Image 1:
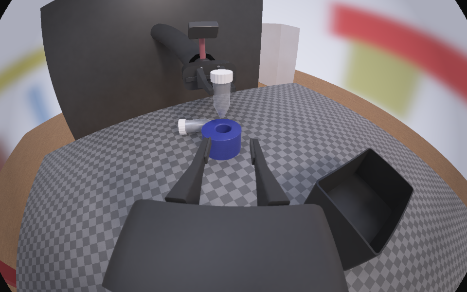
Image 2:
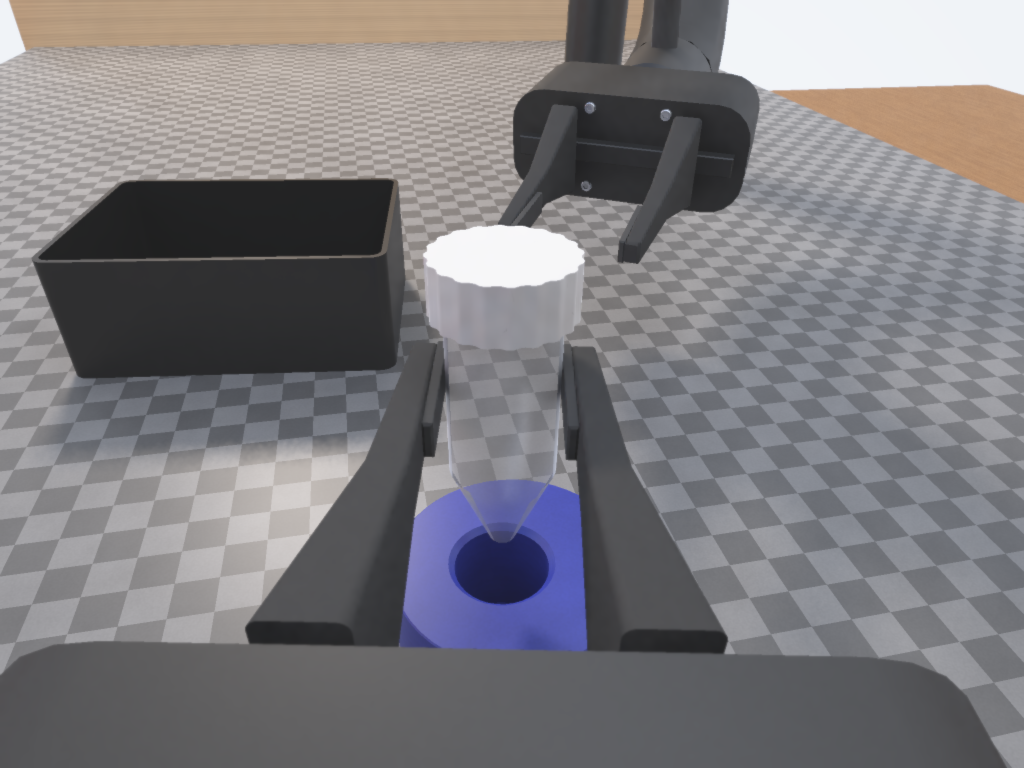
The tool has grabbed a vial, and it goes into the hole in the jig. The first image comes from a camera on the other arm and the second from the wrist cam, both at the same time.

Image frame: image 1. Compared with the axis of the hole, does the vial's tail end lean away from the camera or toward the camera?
toward

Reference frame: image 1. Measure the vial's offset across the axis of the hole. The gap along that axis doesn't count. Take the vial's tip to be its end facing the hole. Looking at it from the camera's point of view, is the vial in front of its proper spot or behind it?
behind

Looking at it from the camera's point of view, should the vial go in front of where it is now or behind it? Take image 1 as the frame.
front
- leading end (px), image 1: [221, 117]
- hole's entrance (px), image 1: [223, 127]
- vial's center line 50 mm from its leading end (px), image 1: [221, 89]
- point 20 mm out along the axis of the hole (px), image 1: [222, 117]
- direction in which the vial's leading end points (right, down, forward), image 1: [-0.03, 0.76, 0.65]
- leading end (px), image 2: [502, 533]
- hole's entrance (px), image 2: [501, 561]
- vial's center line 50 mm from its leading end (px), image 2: [503, 368]
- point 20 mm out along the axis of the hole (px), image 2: [502, 509]
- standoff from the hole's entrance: 17 mm
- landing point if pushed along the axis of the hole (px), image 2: [501, 578]
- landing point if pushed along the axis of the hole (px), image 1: [222, 126]
